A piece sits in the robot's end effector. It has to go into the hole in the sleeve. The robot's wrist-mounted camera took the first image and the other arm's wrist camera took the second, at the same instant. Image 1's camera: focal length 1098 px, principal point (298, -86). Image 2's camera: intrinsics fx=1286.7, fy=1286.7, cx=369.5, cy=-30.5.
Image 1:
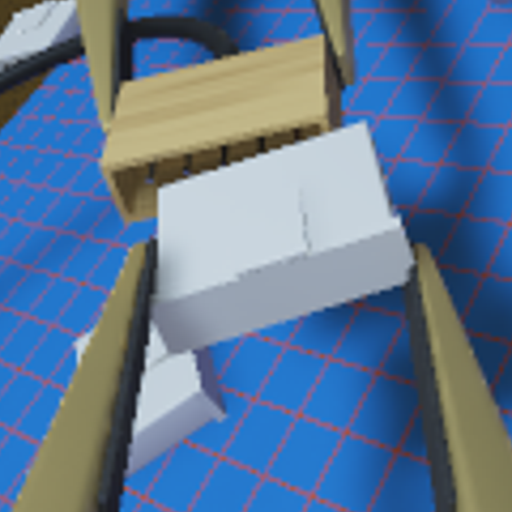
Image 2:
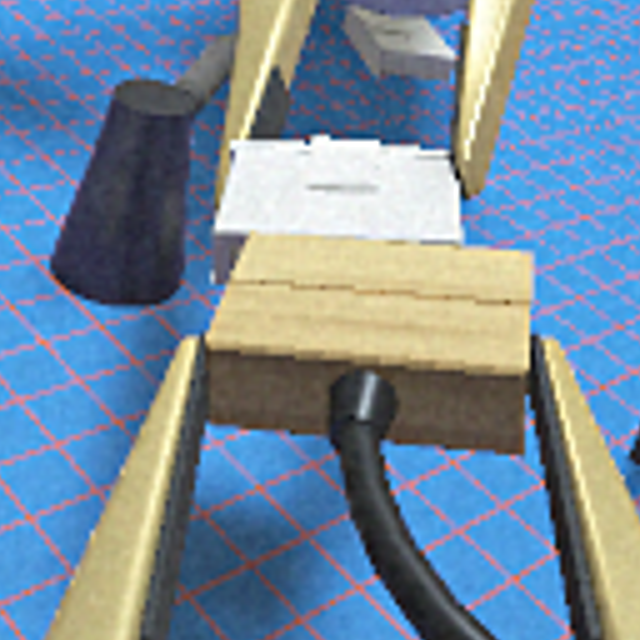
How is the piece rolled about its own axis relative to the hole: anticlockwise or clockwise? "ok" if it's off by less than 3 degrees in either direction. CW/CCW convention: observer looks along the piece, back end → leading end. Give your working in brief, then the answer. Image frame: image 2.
Across its leading end, its midline runs from (211, 258) to (461, 269)
Matched to the hole, that would run from (211, 261) to (461, 266)
So it's rolled about 2° anticlockwise
Answer: ok
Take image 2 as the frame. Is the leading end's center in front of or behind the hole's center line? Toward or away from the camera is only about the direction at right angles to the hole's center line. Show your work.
Image 2: leading end at (335, 264), hole at (390, 280)
Image 1: leading end at (270, 175), hole at (222, 170)
Let g be the gap along the axis, d the offset away from image 2's camera, and s the offset to the right in image 2
s ≈ -7.4 mm
In image 2 it looks 0.4 mm out along the axis: 0.56 g - 0.83 d - 0.03 s = 0.4
In image 1 it looks 0.1 mm out along the axis: 0.61 g + 0.65 d + 0.46 s = 0.1
Solving: g = 3.5 mm, d = 2.1 mm
Answer: Behind
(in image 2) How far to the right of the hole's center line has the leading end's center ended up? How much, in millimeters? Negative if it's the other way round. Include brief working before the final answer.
Leading end at (335, 264), hole at (390, 280)
Gap along the axis ≈ 3.4 mm
Pushed straight in, it lands at (331, 278)
Its miss has a component of 57.2 px to the left
Scale that way ≈ 7.77 px/mm
Offset = 57.2 / 7.77 = 7.4 mm
Answer: -7.4
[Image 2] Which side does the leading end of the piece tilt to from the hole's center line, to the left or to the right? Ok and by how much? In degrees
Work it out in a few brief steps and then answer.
Leading end at (335, 264)
20 mm back along its center line: (344, 188)
If it were straight, that would be at (358, 189)
The difference has a component of 13.7 px to the left
At about 6.83 px/mm, that's 13.7 / 6.83 = 2.0 mm
Its back end leans asin(2.0 / 20) = 6° that way, so its leading end points to the right
Answer: 6 degrees right
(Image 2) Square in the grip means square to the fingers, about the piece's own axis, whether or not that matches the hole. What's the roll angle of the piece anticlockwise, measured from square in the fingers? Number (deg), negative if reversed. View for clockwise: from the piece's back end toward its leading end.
+19
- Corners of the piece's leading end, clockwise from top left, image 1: (156, 187), (366, 119), (382, 164), (176, 230)
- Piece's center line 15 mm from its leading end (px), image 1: (278, 241)
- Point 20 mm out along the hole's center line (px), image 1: (212, 261)
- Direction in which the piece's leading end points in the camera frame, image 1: [-0.10, -0.39, 0.92]
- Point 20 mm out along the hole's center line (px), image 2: (407, 202)
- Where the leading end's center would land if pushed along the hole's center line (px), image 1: (270, 161)
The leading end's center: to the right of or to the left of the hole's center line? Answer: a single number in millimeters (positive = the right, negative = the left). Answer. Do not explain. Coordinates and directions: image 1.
+7.3
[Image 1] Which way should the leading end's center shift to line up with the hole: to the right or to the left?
Left
